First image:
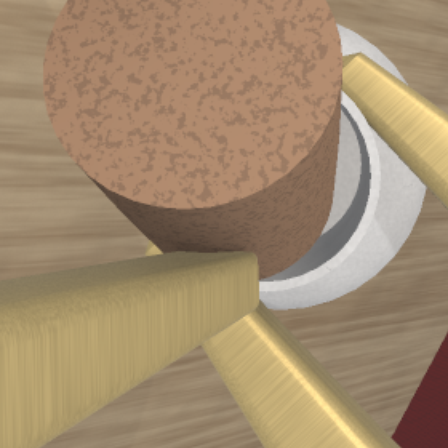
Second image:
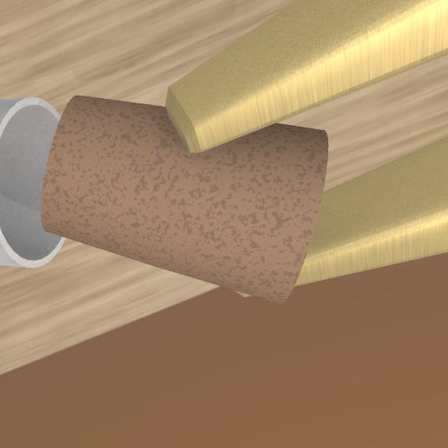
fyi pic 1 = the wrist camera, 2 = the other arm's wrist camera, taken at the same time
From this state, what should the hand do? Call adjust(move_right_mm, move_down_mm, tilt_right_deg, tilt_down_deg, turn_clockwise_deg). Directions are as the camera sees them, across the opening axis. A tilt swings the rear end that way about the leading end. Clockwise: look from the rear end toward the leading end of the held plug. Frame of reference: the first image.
adjust(3.6, -1.4, 2, 21, 0)
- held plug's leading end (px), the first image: (237, 188)
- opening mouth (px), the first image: (265, 176)
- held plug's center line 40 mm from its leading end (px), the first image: (197, 77)
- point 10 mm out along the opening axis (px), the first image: (261, 180)
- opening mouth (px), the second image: (37, 182)
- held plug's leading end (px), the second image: (63, 164)
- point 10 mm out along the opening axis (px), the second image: (83, 183)
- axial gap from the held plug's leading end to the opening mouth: 4.9 mm
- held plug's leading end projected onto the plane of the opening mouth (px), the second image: (41, 164)
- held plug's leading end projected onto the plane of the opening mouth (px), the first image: (240, 186)

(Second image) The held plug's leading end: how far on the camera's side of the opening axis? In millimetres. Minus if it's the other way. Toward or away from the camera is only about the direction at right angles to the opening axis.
-1.5

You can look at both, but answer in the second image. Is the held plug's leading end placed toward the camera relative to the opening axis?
no
